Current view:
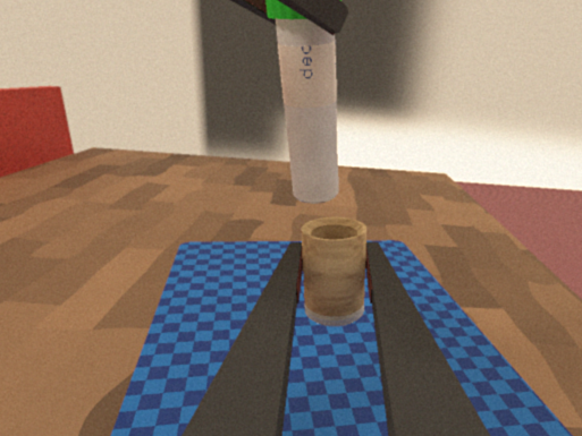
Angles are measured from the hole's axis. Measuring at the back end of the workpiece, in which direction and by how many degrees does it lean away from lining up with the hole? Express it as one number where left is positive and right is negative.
+1.7°
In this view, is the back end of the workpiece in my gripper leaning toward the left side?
Yes
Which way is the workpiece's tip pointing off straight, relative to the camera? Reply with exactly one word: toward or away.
away
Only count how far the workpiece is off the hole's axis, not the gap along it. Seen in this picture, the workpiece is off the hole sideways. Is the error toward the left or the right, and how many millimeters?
Toward the left, 6.2 mm
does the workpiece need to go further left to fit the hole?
no
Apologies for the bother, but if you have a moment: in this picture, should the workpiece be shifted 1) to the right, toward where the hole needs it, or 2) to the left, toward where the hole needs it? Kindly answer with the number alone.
1
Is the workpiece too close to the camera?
No.
